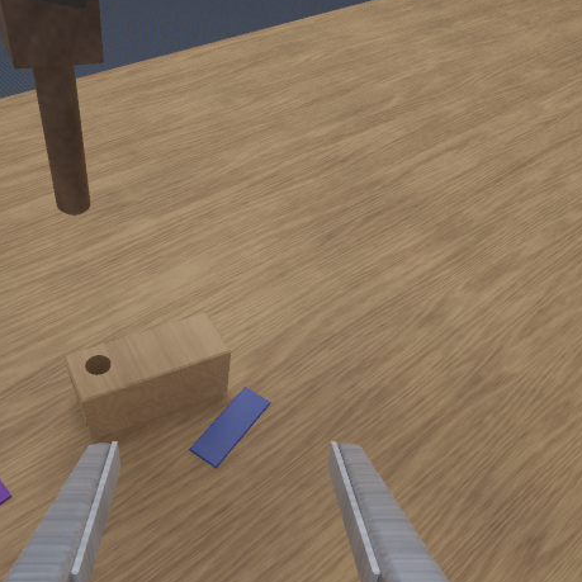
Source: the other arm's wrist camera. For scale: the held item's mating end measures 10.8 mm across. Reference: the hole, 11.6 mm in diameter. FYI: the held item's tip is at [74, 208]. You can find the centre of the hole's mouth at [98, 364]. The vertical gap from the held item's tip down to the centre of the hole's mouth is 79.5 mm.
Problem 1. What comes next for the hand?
Swing the held item's top 3° left, pivoting on its bottom. Shift the held item 4 mm left and 1 mm toward the camera. Then guide it straight in.
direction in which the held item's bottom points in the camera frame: [-0.10, 0.60, 0.79]
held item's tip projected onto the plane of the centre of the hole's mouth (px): [106, 362]
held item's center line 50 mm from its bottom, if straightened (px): [37, 31]
